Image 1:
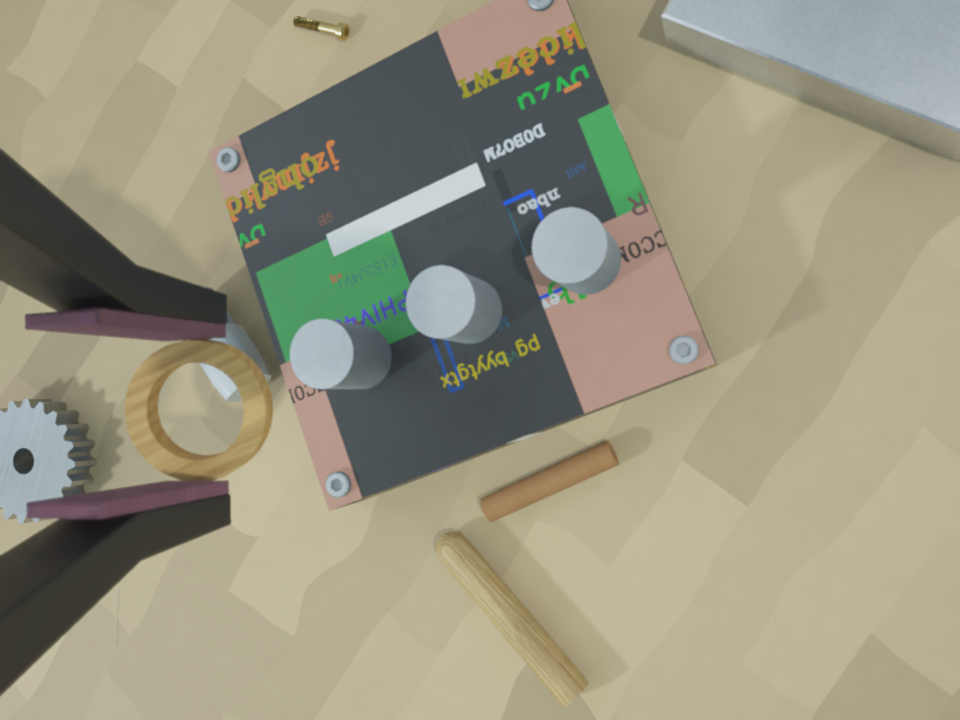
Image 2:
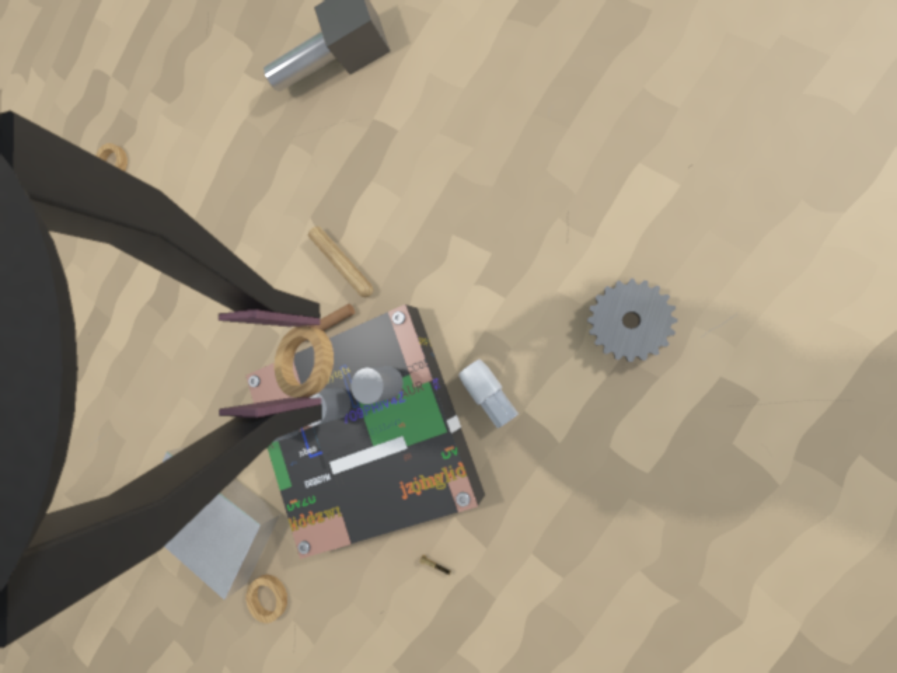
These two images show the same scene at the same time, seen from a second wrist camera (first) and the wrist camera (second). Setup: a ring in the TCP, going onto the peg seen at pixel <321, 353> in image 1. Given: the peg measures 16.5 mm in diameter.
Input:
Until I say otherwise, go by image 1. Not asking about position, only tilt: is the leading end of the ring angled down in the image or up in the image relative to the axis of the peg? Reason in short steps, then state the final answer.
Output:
Leading end at (205, 407)
10 mm back along its center line: (184, 415)
If it were straight, that would be at (170, 408)
The difference has a component of 6.1 px down in the image
At about 5.77 px/mm, that's 6.1 / 5.77 = 1.1 mm
Its rear end leans asin(1.1 / 10) = 6° that way, so its leading end points up in the image
Answer: up
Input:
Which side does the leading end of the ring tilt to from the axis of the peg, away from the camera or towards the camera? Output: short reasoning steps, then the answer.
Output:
Leading end at (205, 407)
10 mm back along its center line: (184, 415)
If it were straight, that would be at (170, 408)
The difference has a component of 12.7 px towards the camera
At about 4.94 px/mm, that's 12.7 / 4.94 = 2.6 mm
Its rear end leans asin(2.6 / 10) = 15° that way, so its leading end points away from the camera
Answer: away
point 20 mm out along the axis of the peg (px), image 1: (277, 349)
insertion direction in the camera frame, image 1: [0.29, 0.04, 0.96]
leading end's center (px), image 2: (309, 362)
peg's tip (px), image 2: (367, 386)
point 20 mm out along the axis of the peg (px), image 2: (344, 389)
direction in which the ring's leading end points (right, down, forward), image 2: [0.52, 0.14, 0.84]
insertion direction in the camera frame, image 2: [0.29, 0.04, 0.96]
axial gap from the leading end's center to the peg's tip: 45.9 mm
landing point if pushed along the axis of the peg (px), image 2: (367, 360)
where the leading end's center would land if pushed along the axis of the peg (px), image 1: (320, 404)
